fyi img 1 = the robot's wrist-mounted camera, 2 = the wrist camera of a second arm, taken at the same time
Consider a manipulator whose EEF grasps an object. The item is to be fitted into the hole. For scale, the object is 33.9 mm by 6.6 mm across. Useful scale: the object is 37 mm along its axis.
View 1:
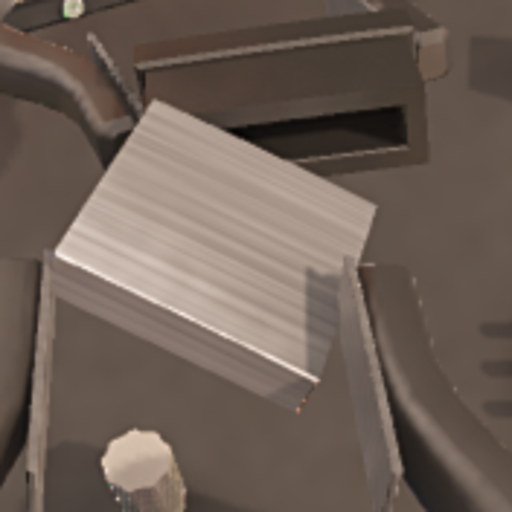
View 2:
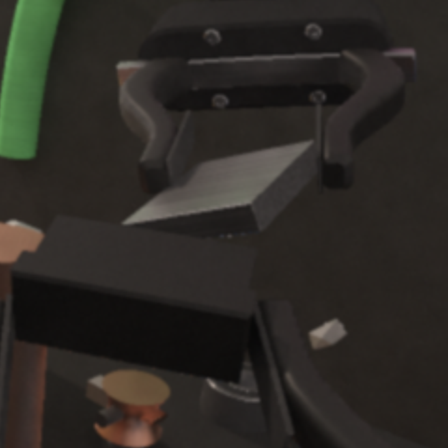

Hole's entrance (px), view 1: [290, 141]
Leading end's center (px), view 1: [257, 168]
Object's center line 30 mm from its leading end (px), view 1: [194, 300]
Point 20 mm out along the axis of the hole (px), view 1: [303, 217]
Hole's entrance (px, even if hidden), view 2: [153, 259]
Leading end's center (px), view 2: [188, 227]
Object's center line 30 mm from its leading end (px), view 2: [247, 174]
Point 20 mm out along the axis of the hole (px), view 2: [172, 211]
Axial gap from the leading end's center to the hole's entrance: 0.010 m
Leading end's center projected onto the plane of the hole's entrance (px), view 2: [179, 252]
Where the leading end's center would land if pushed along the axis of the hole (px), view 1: [253, 131]
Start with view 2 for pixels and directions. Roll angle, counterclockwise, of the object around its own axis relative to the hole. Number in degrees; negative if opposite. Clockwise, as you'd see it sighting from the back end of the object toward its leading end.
-28
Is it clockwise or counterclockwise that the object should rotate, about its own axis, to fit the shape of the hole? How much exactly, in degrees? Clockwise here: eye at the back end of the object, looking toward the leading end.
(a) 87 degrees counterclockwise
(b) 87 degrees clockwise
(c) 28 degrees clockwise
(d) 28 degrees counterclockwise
d
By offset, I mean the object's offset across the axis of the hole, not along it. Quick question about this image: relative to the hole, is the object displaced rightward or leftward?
It's displaced rightward.
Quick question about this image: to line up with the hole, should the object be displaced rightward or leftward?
It should be displaced leftward.
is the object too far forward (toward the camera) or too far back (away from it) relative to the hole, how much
too far forward, 4 mm
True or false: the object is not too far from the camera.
True
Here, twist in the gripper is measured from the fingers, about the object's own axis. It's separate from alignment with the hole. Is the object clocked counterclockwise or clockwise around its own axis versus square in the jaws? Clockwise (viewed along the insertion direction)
Clockwise
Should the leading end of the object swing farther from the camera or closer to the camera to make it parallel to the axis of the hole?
Closer
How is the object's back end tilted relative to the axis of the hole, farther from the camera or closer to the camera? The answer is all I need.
Closer
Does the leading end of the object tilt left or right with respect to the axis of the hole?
Left
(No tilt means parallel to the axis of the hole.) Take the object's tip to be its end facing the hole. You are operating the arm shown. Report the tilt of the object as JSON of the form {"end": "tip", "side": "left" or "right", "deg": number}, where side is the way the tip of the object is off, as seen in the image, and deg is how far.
{"end": "tip", "side": "left", "deg": 18}
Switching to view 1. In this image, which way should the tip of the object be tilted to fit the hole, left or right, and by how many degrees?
Left, 19 degrees
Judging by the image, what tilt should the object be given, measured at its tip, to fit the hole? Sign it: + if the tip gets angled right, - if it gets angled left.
-19°
